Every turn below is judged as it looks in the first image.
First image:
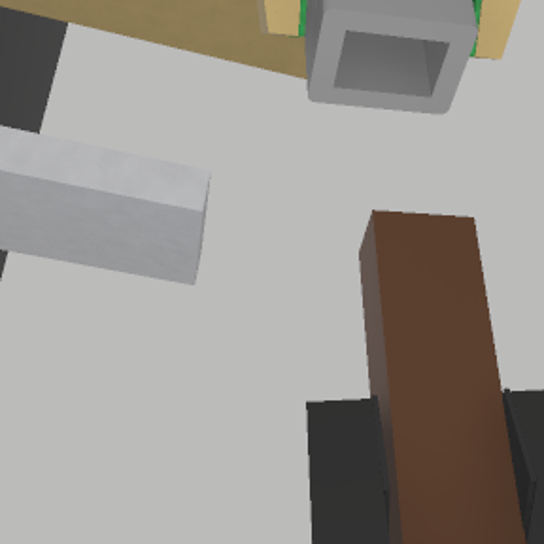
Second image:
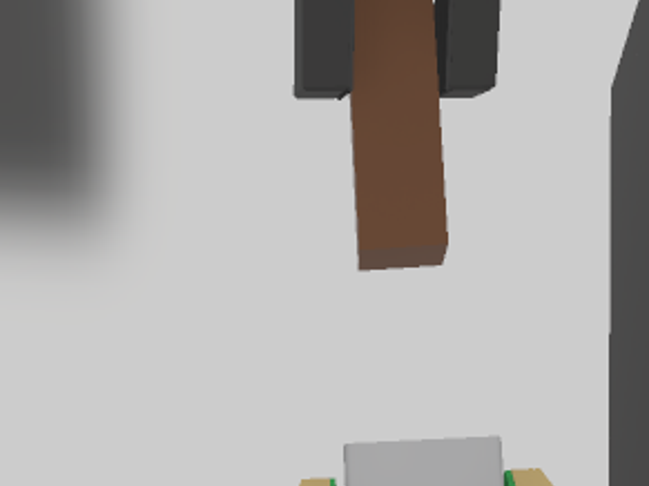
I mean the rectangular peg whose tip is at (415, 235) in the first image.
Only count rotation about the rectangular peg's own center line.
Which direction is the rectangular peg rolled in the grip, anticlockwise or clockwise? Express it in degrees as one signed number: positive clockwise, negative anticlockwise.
9
